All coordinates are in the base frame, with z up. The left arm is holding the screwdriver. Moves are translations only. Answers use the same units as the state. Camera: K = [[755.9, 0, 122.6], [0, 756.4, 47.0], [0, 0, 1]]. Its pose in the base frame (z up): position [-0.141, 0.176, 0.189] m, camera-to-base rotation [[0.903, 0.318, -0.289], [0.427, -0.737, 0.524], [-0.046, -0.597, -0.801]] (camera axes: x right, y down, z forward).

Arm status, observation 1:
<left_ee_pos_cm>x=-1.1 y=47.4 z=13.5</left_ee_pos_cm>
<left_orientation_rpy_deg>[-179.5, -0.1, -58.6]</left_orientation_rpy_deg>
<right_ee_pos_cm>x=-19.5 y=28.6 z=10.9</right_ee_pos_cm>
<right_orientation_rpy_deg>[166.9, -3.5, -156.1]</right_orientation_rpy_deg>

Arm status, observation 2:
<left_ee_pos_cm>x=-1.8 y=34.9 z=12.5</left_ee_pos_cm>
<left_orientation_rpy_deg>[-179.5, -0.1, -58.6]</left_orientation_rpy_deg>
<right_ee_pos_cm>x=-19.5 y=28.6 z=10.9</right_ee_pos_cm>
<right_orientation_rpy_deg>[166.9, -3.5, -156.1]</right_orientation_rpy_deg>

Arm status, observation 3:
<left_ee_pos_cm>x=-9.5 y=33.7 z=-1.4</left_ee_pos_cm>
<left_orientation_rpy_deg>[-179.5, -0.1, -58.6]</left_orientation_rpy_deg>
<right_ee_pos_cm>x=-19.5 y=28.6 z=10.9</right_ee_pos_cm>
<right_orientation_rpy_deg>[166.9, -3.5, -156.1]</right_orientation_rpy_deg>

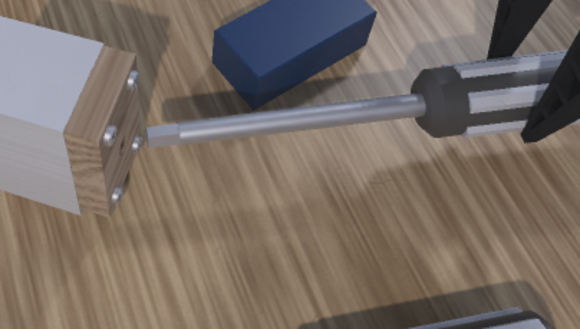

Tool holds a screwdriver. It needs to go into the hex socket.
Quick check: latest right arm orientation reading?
[166.9, -3.5, -156.1]

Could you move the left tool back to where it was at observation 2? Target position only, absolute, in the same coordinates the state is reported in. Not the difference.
x=-1.8 y=34.9 z=12.5
